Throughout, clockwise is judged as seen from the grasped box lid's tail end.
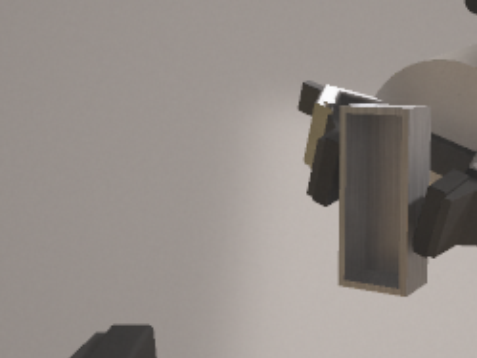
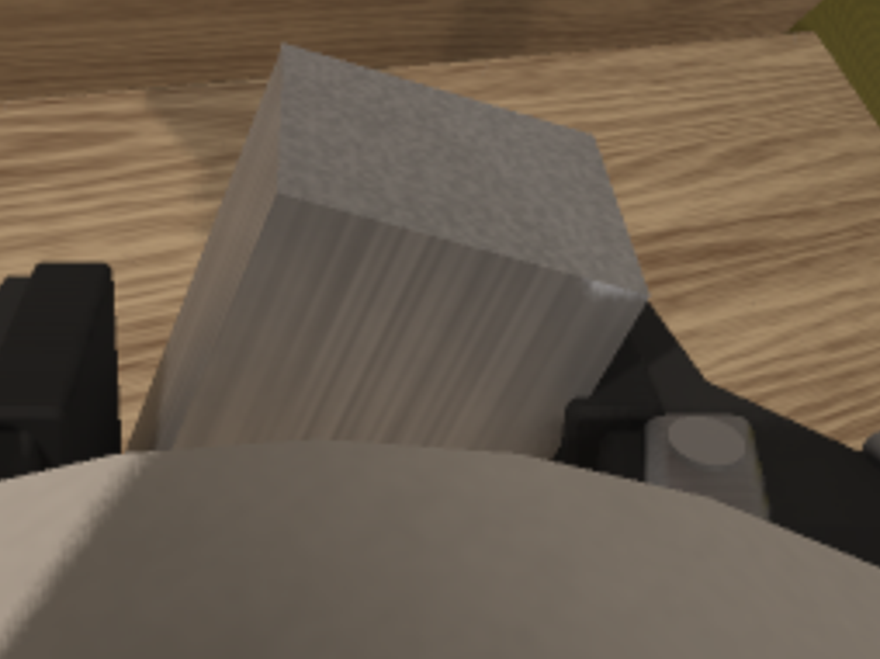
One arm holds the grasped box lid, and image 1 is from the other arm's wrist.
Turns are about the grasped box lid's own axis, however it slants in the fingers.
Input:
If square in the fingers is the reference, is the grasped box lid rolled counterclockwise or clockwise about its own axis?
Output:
Clockwise
